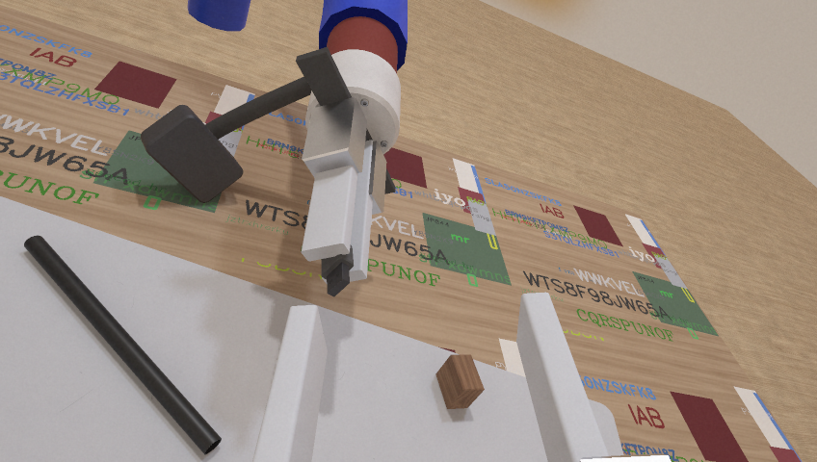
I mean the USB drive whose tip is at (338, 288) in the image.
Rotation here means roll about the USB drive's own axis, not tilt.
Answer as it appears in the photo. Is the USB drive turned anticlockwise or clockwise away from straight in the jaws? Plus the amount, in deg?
27° anticlockwise
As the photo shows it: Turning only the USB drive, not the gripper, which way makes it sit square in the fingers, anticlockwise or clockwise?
Clockwise
